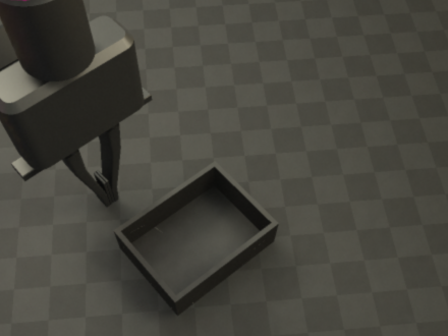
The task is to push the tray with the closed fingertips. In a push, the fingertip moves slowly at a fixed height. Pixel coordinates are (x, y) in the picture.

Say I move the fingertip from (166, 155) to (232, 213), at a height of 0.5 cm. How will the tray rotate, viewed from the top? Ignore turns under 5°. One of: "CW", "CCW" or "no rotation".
CW
